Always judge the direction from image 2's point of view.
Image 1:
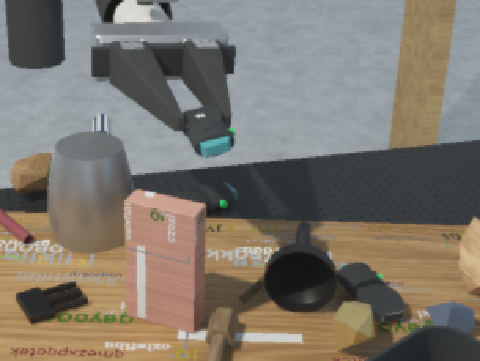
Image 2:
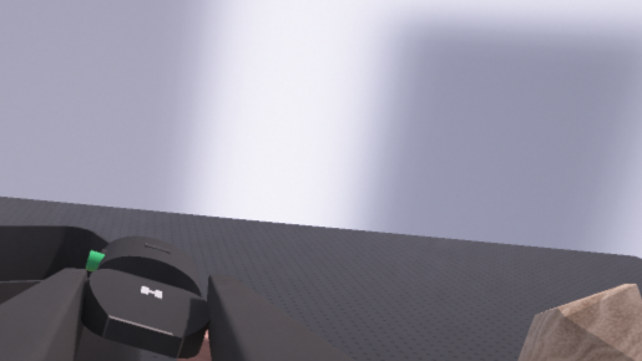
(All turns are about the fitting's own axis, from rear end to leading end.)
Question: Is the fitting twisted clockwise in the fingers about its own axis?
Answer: yes

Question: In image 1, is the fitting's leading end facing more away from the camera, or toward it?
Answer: toward

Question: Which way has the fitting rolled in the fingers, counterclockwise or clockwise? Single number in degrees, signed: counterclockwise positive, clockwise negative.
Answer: -14
